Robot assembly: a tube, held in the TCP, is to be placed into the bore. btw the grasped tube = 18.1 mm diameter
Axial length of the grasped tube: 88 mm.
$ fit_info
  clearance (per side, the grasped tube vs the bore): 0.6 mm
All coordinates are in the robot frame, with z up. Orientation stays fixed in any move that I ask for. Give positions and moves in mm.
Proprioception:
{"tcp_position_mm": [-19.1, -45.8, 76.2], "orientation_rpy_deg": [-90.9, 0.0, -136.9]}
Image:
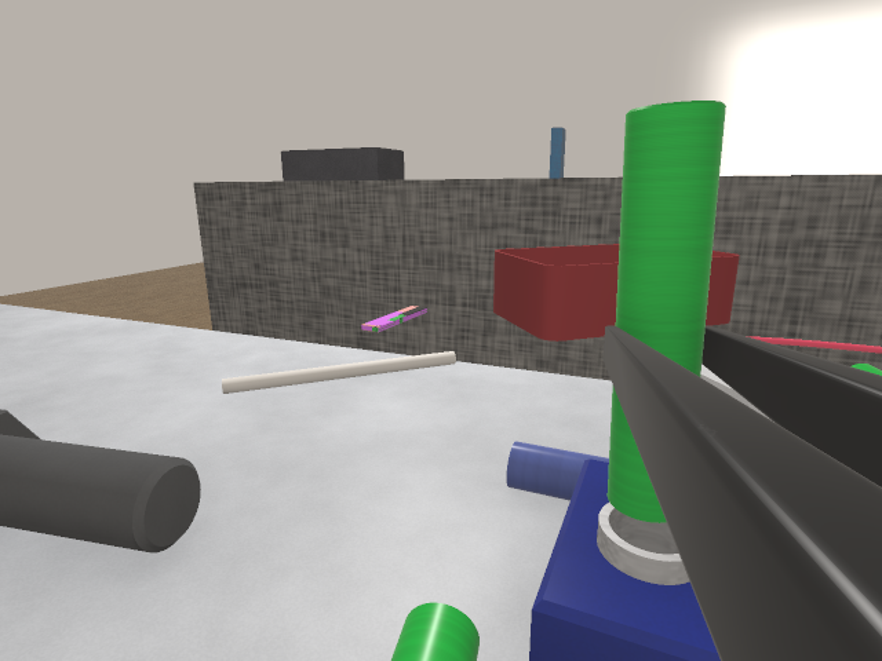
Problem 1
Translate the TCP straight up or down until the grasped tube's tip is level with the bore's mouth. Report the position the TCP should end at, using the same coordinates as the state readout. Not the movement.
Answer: [-19.1, -45.8, 71.6]
